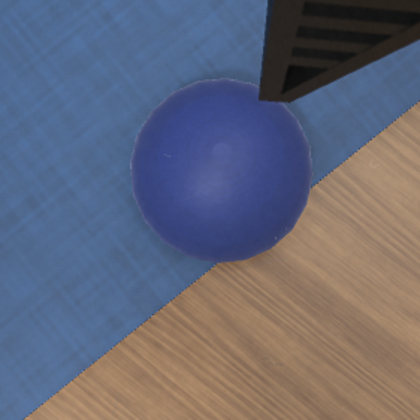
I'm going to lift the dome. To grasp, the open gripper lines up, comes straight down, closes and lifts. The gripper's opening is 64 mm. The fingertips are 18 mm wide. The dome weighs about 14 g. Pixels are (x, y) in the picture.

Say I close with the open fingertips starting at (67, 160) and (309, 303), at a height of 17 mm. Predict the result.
It slips out as the fingers close.
